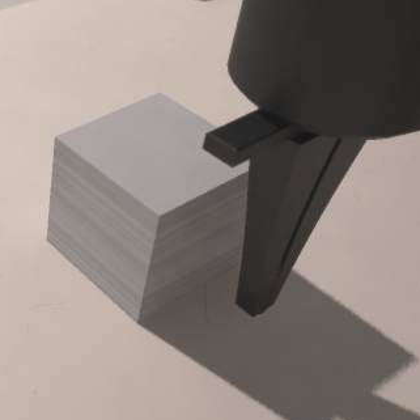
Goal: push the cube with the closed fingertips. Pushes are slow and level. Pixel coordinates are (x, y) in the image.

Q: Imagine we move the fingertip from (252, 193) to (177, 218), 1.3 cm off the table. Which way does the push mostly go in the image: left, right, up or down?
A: left

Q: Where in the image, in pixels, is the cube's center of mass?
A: (148, 203)

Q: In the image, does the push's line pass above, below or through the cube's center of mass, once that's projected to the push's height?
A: Through it

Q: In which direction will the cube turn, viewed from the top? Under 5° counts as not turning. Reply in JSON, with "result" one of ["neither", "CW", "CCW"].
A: {"result": "neither"}
